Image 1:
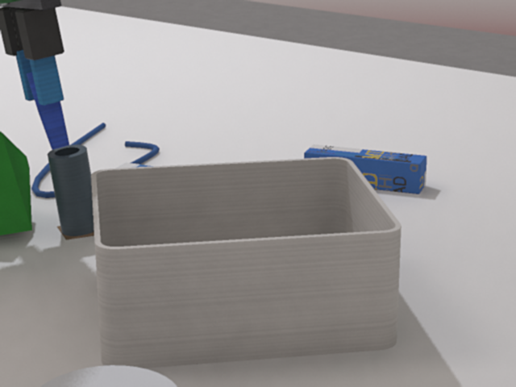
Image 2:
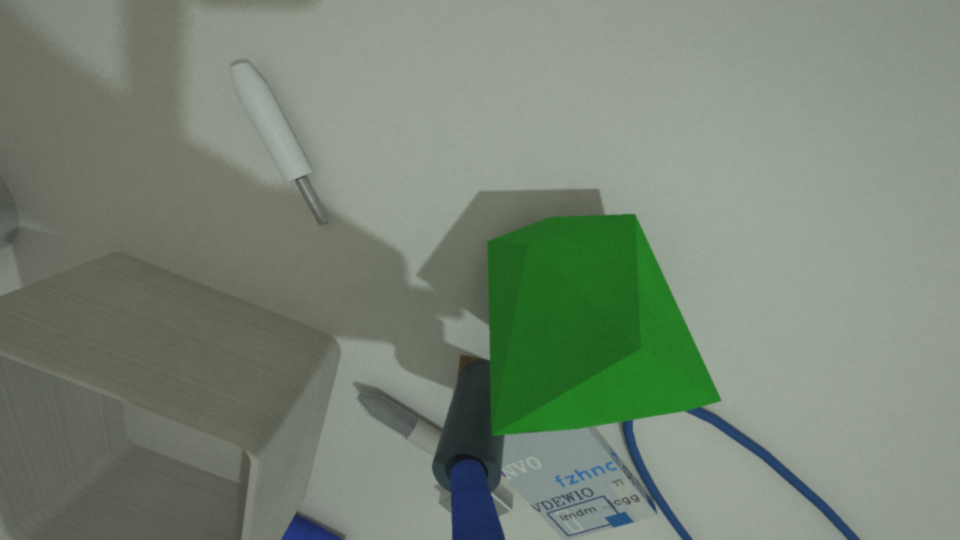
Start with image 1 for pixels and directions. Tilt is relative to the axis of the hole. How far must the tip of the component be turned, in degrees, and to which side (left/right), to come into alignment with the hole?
6 degrees, left
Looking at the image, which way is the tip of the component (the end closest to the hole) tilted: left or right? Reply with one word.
right
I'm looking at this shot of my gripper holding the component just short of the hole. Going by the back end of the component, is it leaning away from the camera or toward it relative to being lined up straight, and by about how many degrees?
Away from the camera, 16°
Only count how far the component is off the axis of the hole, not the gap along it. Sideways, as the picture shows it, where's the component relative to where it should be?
Too far left
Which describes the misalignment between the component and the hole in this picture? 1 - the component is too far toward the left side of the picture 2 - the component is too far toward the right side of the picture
1
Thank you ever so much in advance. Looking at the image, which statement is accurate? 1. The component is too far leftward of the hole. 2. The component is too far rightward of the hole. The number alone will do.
1
